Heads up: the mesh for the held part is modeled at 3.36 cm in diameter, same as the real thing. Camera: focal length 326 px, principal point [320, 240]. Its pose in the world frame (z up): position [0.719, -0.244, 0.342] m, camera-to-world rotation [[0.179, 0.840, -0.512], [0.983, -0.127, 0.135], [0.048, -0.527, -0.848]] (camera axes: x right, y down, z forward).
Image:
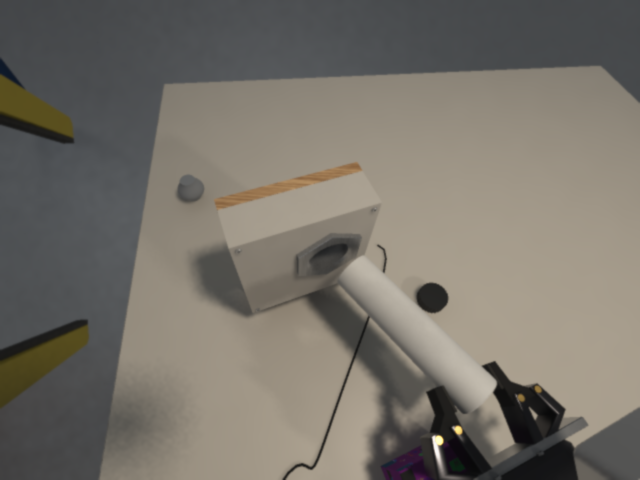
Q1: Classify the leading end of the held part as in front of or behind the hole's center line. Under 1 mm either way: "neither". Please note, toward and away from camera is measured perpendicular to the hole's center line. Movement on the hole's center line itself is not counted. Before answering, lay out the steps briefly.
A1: Leading end at [351, 269], hole at [329, 257]
Gap along the axis ≈ 12.0 mm
Pushed straight in, it lands at [346, 258]
Its miss has a component of 7.5 px away from the viewer
Scale that way ≈ 0.48 px/mm
Offset = 7.5 / 0.48 = 15.6 mm
So: Behind
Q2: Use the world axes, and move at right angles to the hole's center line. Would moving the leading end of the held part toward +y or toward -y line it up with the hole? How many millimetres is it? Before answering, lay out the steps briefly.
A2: Move to the right ≈ -12.4 mm, along [-0.19, 0.94, 0.29]
Move away from the viewer ≈ -15.6 mm, along [-0.06, 0.29, -0.96]
y: -12.4 × 0.94 + -15.6 × 0.29 = -16.2 mm
So: 16.2 mm -y
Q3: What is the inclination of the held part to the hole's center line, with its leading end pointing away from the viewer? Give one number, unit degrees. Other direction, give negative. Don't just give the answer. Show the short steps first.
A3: If it were straight, the held part would be seen about 69° from end-on
It's seen about 75° from end-on
Its tail end leans 75 - 69 = 6° away from the viewer, so its leading end points toward the viewer
So: -6
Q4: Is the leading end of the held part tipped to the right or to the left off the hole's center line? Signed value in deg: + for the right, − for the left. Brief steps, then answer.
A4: Leading end at [351, 269]
50 mm back along its center line: [394, 312]
If it were straight, that would be at [378, 323]
The difference has a component of 19.9 px to the right
At about 1.26 px/mm, that's 19.9 / 1.26 = 15.8 mm
Its tail end leans asin(15.8 / 50) = 18° that way, so its leading end points to the left
So: -18
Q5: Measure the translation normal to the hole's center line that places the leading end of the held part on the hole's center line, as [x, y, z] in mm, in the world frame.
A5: [3.3, -16.2, 11.3]
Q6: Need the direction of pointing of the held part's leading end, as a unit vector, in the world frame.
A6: [-0.86, -0.51, -0.01]
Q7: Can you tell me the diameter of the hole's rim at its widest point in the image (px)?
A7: 43
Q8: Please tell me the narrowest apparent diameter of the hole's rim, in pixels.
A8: 18
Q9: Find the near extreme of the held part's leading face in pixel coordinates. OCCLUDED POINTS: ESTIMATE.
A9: [350, 264]
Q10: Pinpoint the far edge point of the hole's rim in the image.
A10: [333, 265]
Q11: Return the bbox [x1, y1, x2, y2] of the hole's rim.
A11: [309, 245, 349, 269]
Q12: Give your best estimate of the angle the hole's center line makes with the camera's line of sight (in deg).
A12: 65
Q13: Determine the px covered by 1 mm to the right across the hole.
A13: 1.2
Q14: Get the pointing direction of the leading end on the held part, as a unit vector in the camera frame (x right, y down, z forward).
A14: [-0.65, -0.66, 0.38]
